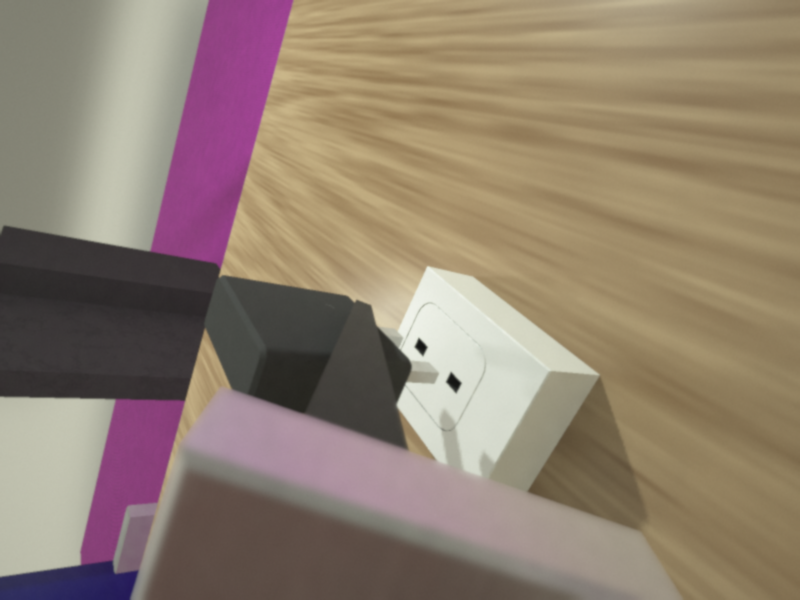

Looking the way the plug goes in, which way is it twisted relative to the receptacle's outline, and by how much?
Counterclockwise, 3°
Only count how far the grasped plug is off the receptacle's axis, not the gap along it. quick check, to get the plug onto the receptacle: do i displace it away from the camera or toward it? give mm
away from the camera, 6.8 mm
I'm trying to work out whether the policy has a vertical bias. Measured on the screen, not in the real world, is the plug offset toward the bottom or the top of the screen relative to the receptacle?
Top
